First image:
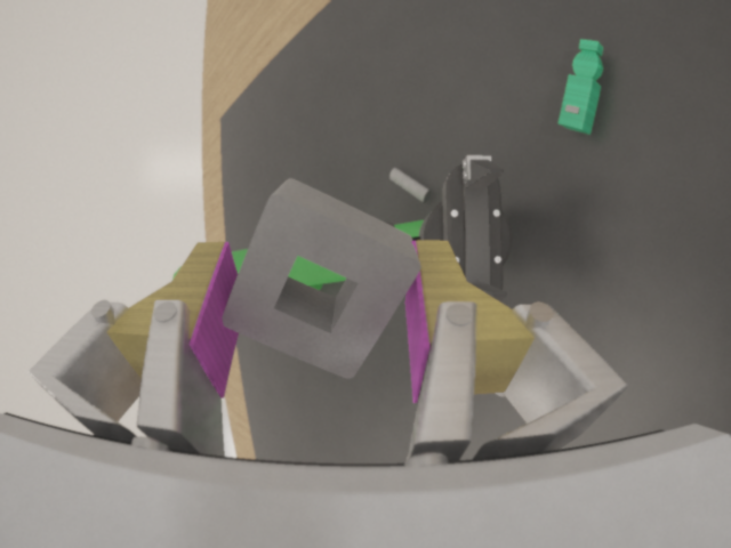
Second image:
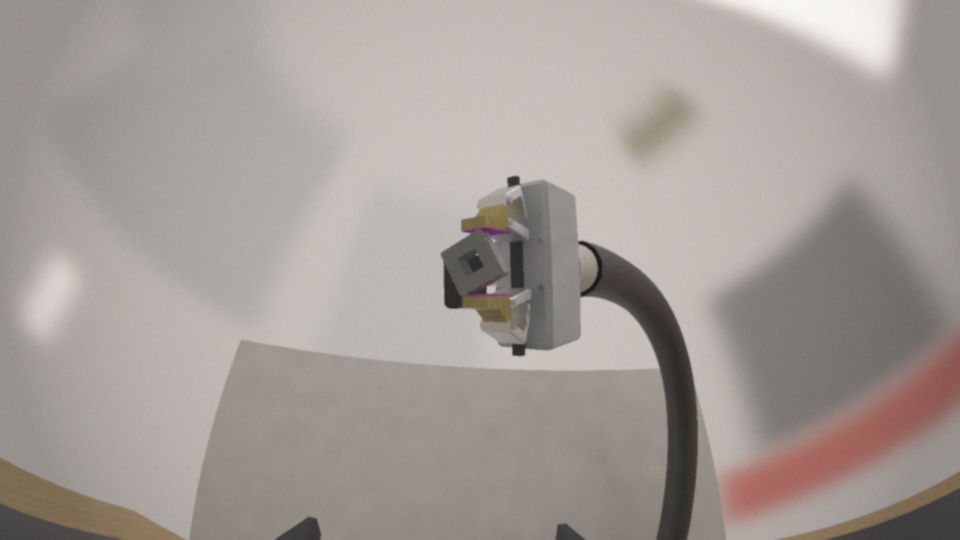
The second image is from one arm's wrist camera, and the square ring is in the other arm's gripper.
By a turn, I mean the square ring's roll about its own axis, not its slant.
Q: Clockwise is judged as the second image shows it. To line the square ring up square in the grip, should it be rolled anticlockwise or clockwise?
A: clockwise
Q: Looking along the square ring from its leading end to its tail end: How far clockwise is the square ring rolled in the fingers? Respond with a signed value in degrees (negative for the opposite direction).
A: -27
